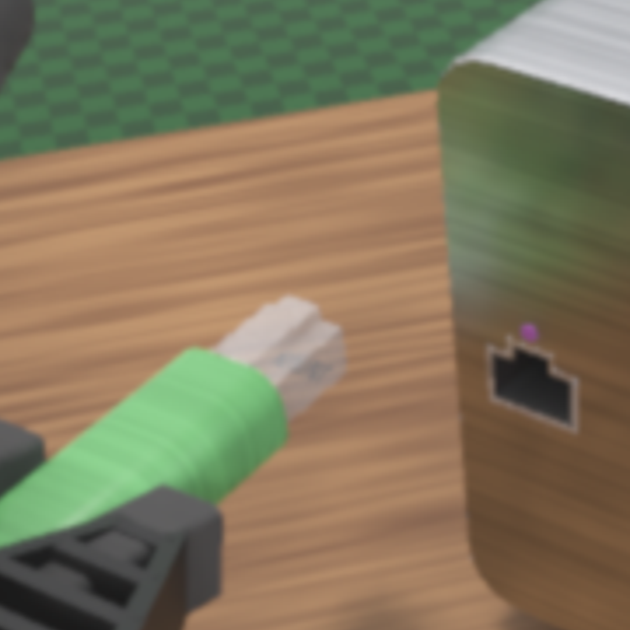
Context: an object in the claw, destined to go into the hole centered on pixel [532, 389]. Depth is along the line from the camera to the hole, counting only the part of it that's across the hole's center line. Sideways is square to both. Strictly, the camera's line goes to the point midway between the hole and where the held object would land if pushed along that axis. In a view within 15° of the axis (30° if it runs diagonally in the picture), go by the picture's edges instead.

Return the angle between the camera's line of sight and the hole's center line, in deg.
49°
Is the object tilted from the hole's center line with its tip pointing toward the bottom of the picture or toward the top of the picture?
Up
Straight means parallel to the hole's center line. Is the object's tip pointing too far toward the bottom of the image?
No
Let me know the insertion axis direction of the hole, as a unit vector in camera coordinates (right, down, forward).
[0.56, -0.55, 0.62]
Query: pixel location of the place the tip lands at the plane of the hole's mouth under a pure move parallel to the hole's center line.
[335, 316]
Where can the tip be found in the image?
[309, 335]
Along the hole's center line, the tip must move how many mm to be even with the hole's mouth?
5.3 mm
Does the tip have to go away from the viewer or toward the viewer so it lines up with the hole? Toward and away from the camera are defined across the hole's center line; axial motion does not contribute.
Toward
